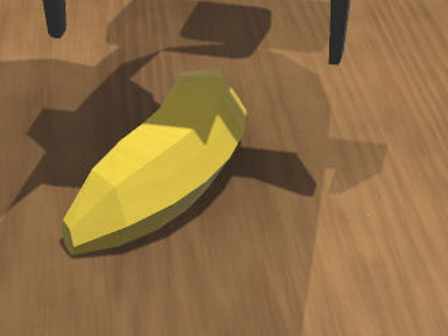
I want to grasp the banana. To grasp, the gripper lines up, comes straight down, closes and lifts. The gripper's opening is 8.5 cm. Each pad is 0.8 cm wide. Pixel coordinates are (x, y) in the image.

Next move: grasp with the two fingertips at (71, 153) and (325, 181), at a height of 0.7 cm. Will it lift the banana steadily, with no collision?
Yes.
